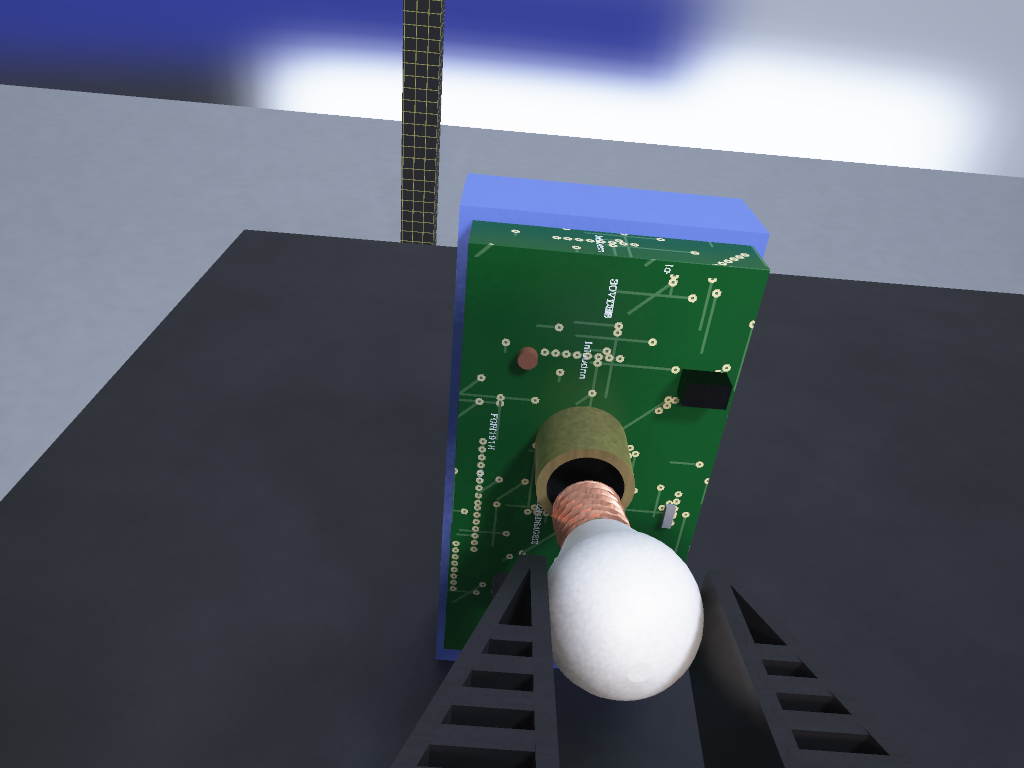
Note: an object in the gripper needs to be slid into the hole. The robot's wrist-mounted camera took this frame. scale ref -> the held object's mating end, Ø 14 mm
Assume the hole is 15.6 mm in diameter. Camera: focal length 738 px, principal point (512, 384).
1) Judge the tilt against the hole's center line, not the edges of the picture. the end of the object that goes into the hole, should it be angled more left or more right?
right
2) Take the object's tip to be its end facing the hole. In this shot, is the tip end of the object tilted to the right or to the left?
It's tilted to the left.
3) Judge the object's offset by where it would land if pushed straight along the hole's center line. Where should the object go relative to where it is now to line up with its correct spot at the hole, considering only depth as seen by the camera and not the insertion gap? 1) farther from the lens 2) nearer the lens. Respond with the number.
2
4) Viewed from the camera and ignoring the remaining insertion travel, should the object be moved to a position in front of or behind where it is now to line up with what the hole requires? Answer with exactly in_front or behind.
in_front
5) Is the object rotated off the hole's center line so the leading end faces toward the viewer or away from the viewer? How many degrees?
8 degrees away
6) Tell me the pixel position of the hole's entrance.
(585, 488)
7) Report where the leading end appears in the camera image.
(585, 509)
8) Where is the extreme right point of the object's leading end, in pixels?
(619, 504)
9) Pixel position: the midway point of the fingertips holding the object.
(618, 600)
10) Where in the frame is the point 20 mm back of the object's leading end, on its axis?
(606, 573)
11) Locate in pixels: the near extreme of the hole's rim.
(582, 457)
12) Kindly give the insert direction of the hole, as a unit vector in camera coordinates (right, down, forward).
[0.02, -0.52, 0.85]
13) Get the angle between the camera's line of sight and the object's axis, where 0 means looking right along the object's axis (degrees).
34
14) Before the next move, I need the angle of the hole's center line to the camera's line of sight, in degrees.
40
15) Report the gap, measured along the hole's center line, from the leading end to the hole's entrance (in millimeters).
4
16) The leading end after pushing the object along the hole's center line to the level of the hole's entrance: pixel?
(584, 495)
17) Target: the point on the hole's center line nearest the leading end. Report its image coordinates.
(586, 503)
